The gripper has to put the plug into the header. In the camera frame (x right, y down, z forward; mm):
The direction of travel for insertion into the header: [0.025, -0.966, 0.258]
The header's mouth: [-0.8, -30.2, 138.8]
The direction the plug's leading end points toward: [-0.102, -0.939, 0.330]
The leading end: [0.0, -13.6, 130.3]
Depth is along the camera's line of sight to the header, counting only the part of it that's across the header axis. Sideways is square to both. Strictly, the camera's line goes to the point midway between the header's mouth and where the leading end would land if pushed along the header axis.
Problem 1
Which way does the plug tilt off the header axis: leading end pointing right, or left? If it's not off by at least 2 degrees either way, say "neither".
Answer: left

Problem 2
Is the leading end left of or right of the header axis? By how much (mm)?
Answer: right, 1.1 mm

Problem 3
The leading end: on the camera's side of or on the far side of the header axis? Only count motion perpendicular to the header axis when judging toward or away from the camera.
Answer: camera's side

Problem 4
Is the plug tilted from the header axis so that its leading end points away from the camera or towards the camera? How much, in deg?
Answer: away, 4.5 degrees
